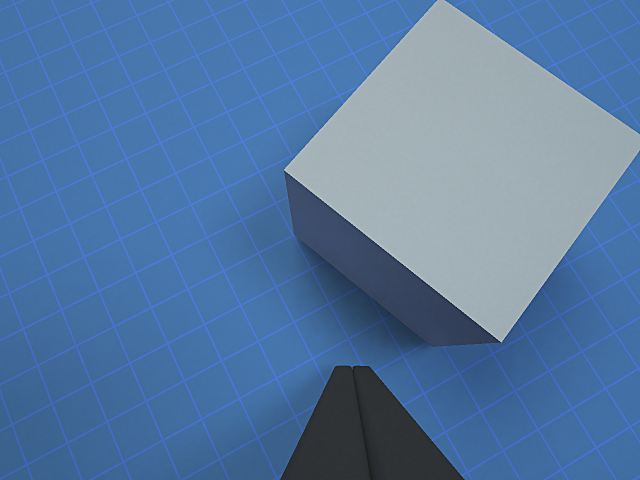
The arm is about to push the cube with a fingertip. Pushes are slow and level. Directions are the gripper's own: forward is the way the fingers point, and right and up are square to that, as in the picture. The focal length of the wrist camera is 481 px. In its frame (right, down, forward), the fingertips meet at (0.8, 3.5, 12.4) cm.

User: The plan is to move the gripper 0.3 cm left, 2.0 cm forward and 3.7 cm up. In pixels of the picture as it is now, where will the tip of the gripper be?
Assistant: (337, 220)

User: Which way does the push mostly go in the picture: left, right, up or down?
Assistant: up

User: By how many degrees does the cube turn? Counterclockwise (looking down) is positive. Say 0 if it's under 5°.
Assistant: -18
